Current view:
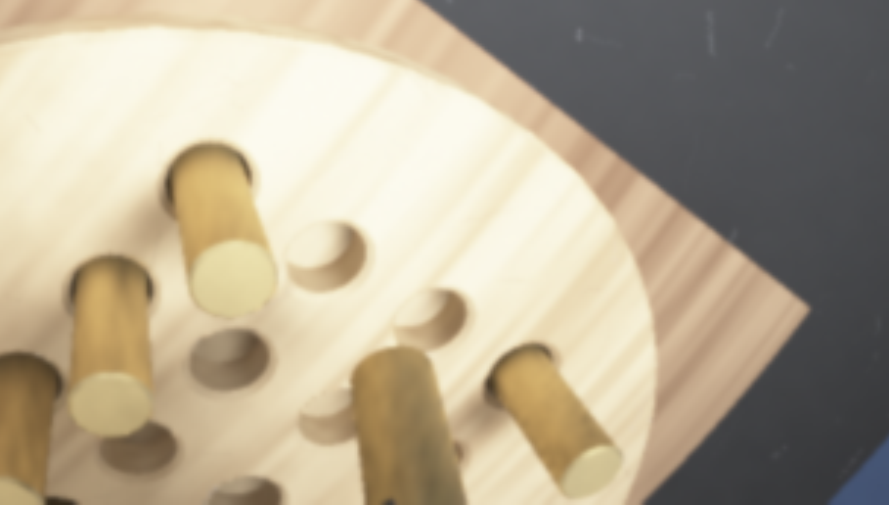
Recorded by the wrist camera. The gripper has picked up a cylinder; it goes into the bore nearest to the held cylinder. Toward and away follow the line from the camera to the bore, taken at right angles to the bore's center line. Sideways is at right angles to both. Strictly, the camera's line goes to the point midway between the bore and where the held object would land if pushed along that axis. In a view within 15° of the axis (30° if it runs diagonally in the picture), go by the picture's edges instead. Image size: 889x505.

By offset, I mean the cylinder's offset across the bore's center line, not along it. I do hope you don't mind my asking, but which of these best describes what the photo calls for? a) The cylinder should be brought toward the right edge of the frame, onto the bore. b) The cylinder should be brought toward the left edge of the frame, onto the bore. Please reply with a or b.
b

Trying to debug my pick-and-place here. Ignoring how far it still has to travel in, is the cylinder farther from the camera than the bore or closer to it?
Farther

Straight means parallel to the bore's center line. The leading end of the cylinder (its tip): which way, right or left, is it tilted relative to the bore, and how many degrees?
Right, 9.2°
